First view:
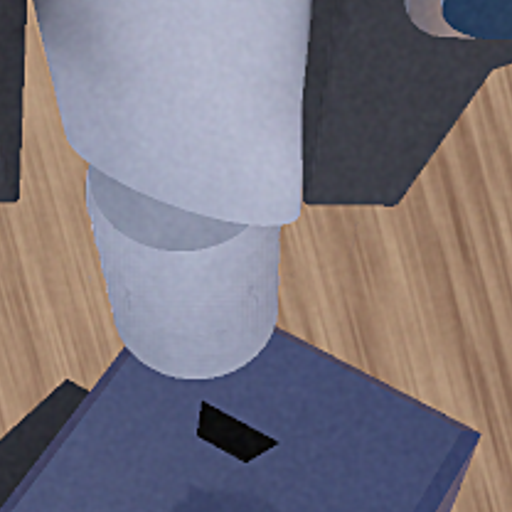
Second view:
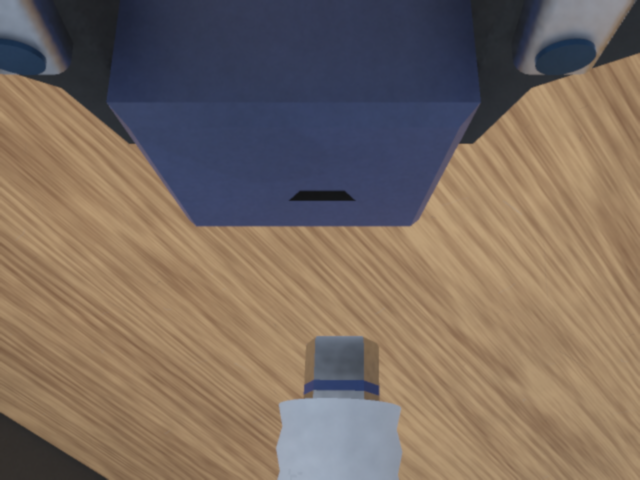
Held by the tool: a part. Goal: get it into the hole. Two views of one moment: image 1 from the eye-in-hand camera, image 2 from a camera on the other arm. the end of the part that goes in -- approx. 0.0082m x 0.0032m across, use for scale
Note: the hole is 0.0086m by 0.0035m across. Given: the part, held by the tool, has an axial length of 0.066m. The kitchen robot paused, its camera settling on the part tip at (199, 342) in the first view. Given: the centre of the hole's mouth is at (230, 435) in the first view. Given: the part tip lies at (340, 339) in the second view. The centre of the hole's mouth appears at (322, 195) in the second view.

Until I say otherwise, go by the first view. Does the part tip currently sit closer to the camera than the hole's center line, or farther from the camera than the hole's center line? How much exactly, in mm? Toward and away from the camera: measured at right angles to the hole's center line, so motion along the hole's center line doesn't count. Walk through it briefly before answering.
The first view: tip at (199, 342), hole at (230, 435)
The second view: tip at (340, 339), hole at (322, 195)
Let g be the gap along the axis, d the offset away from the first view's camera, and s the offset to the right in the first view
s ≈ -2.9 mm
In the first view it looks 7.4 mm out along the axis: 0.46 g + 0.89 d + 0.02 s = 7.4
In the second view it looks 15.7 mm out along the axis: 0.93 g + 0.32 d + 0.19 s = 15.7
Solving: g = 17.7 mm, d = -0.8 mm
Final answer: closer, 0.8 mm
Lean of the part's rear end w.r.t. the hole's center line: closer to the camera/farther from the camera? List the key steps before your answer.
If it were straight, the part would be seen about 32° from end-on
It's seen about 24° from end-on
Its rear end leans 32 - 24 = 8° closer to the camera, so its tip points farther from the camera
Final answer: closer
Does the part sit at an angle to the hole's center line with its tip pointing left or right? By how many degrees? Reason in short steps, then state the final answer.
Tip at (199, 342)
30 mm back along its center line: (177, 135)
If it were straight, that would be at (197, 84)
The difference has a component of 18.5 px left
At about 16.59 px/mm, that's 18.5 / 16.59 = 1.1 mm
Its rear end leans asin(1.1 / 30) = 2° that way, so its tip points right
Final answer: right, 2 deg
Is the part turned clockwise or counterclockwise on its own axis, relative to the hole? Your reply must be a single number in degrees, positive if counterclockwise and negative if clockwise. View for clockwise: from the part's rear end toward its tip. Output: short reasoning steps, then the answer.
Across its tip, its midline runs from (154, 324) to (244, 360)
Matched to the hole, that would run from (157, 319) to (241, 365)
So it's rolled about 7° counterclockwise
Final answer: +7
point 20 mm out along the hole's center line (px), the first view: (235, 319)
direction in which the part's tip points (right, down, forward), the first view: [0.02, 0.36, 0.93]
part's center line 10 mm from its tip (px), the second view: (339, 436)
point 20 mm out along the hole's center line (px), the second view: (322, 361)
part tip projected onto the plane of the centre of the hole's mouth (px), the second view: (339, 188)
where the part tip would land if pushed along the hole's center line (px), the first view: (200, 443)
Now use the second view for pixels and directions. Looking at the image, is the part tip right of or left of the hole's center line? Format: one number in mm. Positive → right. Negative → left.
+2.1
